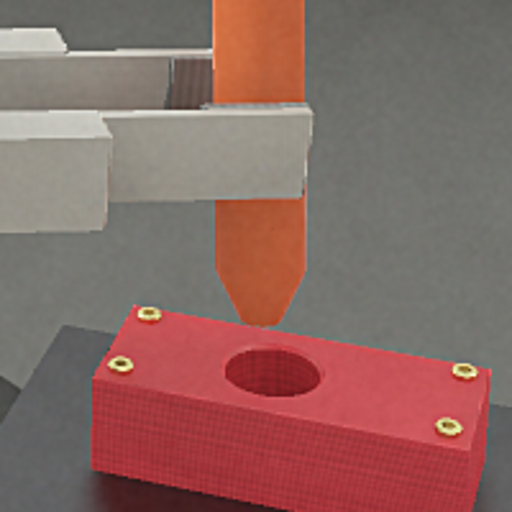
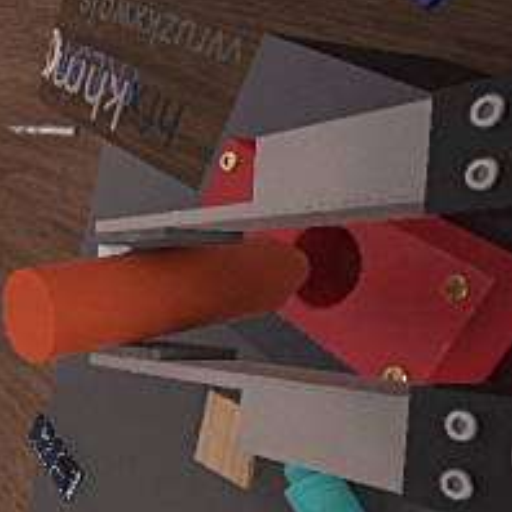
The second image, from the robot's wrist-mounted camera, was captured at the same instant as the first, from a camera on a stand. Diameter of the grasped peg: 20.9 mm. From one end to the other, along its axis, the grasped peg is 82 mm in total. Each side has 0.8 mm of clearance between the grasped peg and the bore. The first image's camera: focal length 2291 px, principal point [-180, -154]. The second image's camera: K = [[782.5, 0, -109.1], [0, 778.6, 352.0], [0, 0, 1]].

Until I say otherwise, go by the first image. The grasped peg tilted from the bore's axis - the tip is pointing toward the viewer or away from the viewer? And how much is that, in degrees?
toward, 6°
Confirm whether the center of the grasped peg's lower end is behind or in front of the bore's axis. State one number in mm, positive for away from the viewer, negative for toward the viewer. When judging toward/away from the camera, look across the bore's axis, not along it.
-0.7
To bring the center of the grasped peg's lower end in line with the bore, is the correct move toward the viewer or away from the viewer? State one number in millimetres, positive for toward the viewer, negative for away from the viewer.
-0.7
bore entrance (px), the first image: [272, 369]
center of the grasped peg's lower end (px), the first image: [260, 318]
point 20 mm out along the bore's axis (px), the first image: [275, 295]
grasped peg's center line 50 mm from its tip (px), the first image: [259, 117]
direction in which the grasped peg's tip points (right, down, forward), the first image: [0.04, 0.98, 0.20]
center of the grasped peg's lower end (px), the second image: [293, 267]
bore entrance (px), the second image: [319, 265]
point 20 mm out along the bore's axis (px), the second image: [265, 266]
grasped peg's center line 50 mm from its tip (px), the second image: [142, 295]
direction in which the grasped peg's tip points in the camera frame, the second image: [0.91, -0.17, 0.38]
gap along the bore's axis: 13.8 mm
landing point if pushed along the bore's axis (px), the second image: [330, 266]
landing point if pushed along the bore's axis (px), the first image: [258, 370]
